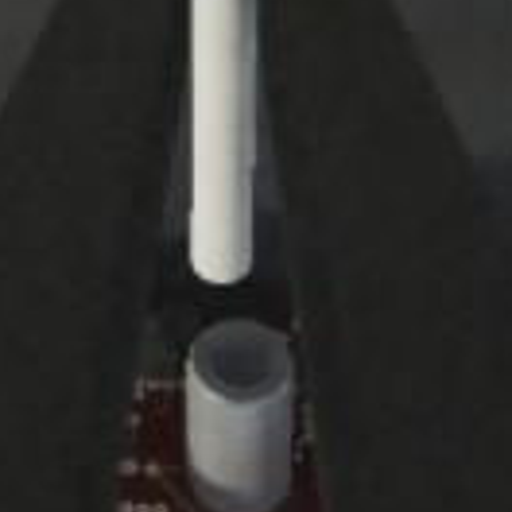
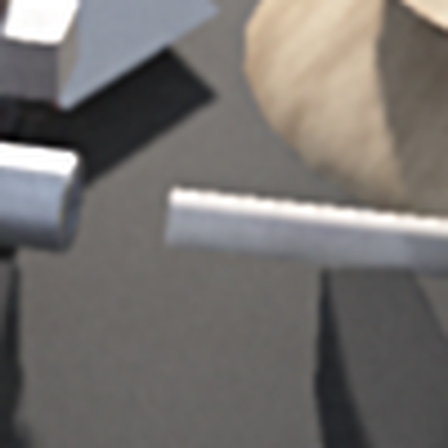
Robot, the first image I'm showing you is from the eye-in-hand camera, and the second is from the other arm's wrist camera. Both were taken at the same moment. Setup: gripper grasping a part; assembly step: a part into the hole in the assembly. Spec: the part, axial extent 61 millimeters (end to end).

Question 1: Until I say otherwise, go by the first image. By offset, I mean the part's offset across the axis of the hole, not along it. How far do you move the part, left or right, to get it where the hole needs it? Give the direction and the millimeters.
2.4 mm right
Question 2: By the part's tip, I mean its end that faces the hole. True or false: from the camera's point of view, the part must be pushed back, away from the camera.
False
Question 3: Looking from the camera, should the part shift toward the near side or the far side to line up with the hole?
Near side
